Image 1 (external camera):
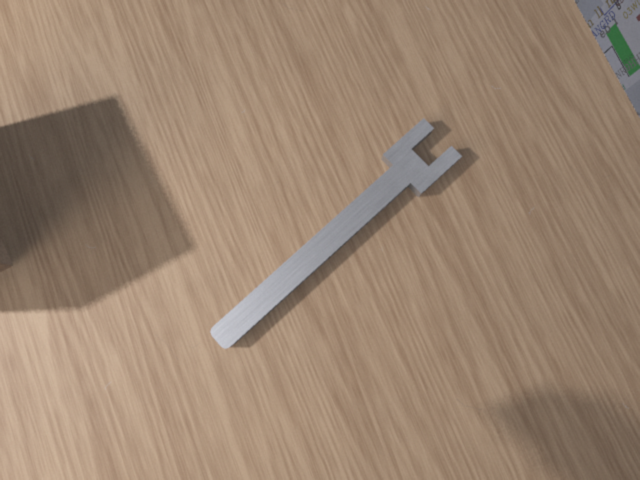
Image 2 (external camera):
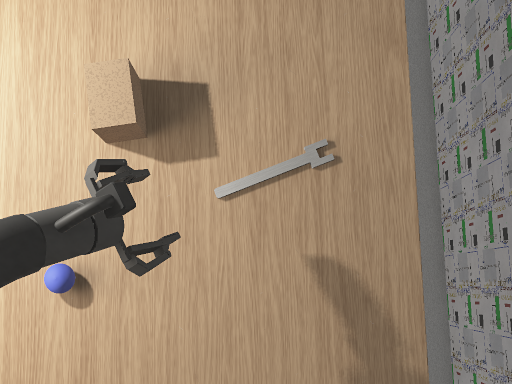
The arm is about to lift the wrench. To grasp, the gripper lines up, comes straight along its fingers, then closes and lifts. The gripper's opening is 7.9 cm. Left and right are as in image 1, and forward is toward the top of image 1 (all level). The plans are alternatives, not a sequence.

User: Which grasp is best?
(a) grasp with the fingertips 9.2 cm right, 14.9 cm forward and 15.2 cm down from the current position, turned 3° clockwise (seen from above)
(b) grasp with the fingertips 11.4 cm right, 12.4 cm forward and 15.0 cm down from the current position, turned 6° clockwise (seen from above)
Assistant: (b)
